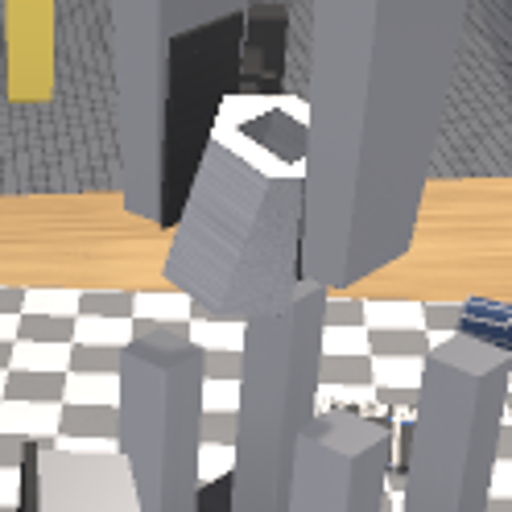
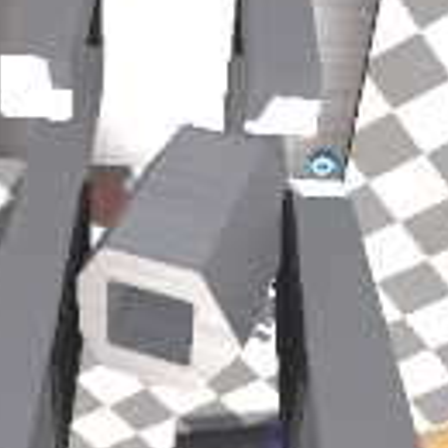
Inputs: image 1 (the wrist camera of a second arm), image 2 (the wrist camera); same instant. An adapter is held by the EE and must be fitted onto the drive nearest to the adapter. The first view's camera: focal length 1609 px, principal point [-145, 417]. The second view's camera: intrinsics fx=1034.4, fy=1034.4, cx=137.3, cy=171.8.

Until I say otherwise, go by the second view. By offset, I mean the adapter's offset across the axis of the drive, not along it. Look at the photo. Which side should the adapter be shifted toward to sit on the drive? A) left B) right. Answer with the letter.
B

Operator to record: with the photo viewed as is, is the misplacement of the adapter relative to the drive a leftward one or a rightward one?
Leftward

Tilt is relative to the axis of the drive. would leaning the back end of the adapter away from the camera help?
yes

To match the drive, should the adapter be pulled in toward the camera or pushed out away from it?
Pulled in

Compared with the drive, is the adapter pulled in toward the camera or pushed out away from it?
Pushed out

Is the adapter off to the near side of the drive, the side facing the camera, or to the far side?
far

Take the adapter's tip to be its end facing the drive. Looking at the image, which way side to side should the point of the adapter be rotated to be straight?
Left
